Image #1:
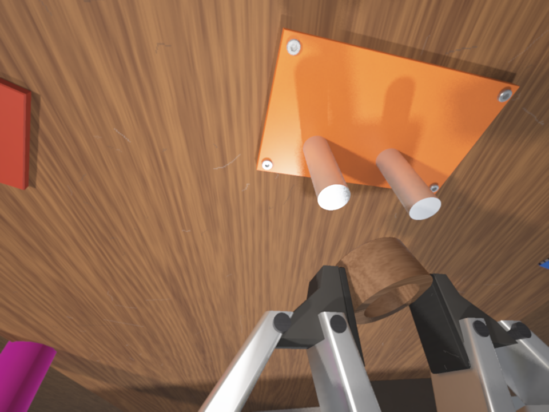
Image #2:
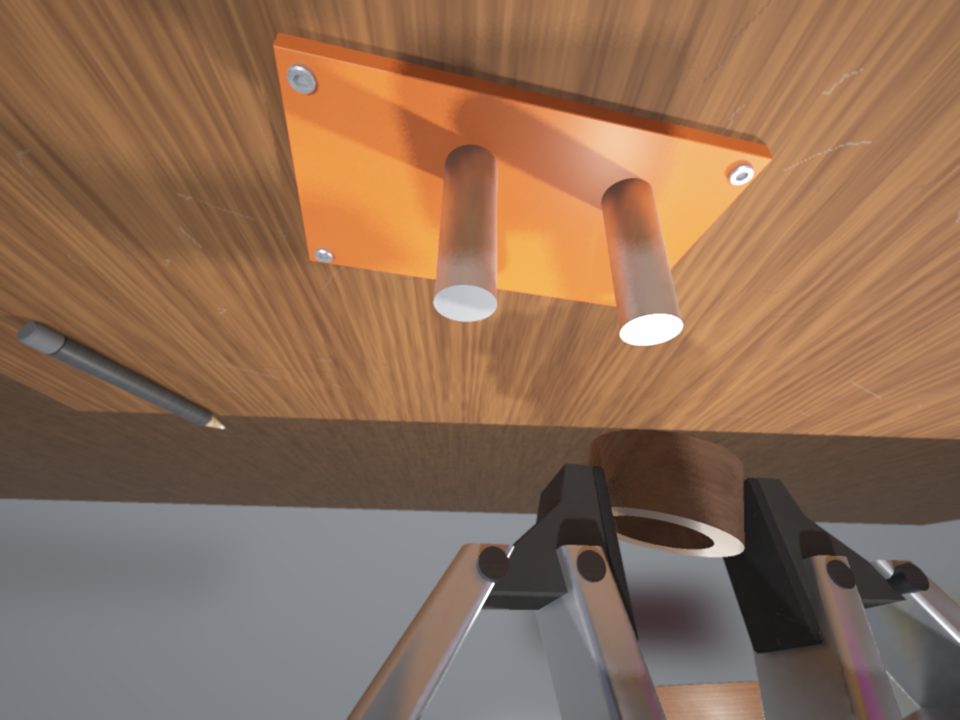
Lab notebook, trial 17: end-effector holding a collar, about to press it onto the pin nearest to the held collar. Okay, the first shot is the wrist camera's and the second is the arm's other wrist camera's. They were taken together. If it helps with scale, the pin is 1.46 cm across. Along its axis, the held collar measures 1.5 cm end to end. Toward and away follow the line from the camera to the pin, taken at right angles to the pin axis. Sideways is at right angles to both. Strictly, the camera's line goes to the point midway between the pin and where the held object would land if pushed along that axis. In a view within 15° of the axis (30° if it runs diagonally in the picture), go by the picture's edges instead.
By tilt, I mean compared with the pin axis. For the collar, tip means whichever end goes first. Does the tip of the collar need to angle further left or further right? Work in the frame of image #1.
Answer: Further right
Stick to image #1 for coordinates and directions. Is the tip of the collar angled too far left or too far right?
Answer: Too far left
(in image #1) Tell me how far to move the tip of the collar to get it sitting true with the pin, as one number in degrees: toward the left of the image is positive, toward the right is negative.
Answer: -12.0°
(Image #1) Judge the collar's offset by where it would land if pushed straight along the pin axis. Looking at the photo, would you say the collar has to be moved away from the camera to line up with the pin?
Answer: No
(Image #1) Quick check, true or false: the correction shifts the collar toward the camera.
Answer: True
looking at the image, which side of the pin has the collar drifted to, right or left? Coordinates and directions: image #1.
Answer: right
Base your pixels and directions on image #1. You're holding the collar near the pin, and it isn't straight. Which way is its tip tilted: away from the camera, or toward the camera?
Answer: toward
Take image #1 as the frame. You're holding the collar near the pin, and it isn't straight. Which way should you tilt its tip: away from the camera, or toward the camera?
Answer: away
